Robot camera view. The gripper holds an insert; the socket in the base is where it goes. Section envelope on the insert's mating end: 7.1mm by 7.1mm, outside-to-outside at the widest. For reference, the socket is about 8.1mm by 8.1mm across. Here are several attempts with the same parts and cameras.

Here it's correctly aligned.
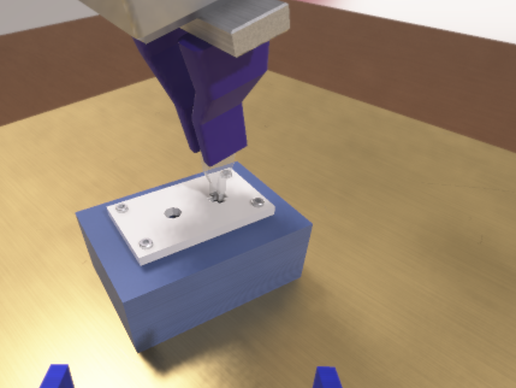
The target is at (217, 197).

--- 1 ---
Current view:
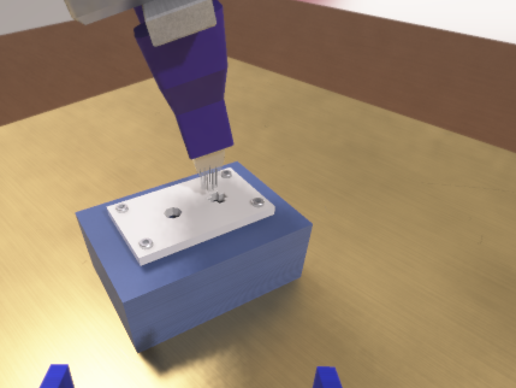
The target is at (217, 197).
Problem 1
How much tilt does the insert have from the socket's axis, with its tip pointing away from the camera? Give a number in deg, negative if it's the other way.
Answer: 0

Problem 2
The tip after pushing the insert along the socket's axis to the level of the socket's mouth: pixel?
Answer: (208, 195)

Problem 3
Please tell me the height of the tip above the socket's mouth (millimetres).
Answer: 4 mm

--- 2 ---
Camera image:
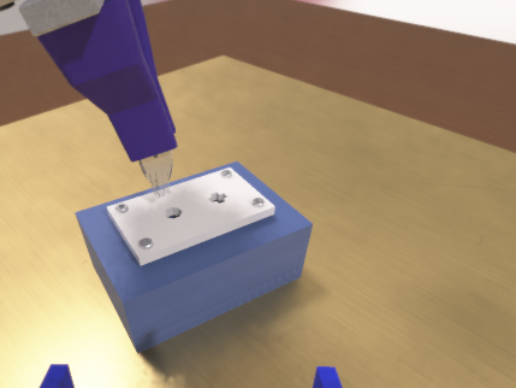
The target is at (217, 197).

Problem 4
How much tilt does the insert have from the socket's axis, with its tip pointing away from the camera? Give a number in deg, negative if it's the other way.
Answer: 0

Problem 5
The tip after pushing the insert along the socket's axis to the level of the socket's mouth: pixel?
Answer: (163, 206)

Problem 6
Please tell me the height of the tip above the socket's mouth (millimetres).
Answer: 8 mm

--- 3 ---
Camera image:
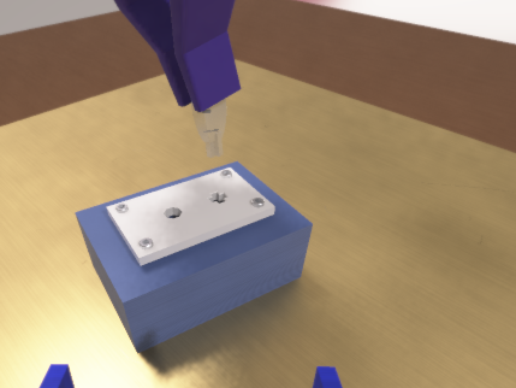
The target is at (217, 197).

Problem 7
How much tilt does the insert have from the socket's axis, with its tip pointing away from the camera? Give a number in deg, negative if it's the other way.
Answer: -11

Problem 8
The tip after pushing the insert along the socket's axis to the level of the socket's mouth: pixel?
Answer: (215, 198)

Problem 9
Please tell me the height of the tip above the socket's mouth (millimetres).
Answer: 22 mm

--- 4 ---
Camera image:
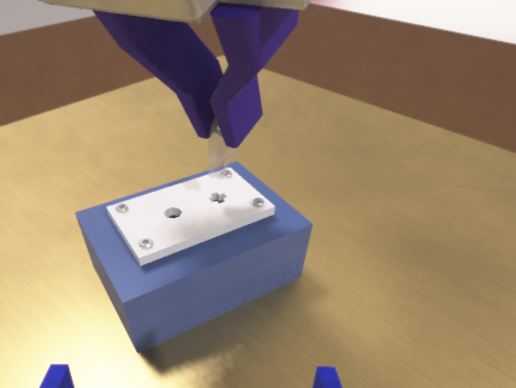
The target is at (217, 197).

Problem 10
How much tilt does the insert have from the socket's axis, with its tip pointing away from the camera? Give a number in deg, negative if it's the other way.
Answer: -1

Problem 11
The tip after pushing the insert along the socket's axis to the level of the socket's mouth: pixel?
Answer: (216, 204)

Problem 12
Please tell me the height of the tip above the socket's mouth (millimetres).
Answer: 15 mm

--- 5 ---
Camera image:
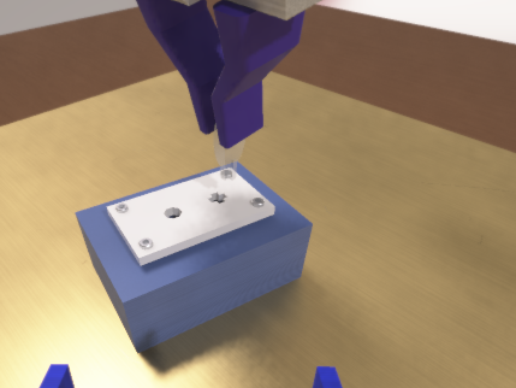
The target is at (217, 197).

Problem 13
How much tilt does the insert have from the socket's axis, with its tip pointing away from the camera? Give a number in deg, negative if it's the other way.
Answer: 0

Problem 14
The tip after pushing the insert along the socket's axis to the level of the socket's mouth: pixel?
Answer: (227, 196)

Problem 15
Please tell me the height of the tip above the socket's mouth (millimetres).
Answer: 10 mm

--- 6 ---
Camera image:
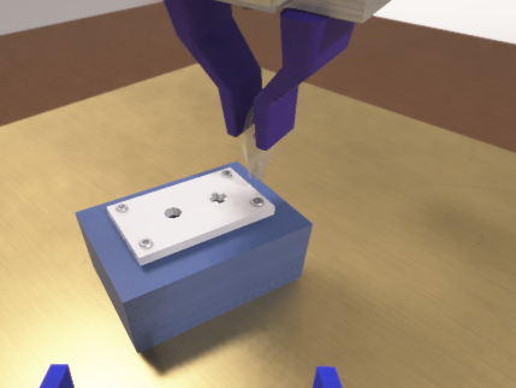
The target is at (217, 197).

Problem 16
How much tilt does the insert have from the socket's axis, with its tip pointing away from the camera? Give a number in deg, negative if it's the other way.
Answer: 0

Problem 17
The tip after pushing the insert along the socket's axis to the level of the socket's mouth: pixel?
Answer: (255, 190)

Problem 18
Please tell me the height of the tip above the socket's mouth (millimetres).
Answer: 7 mm
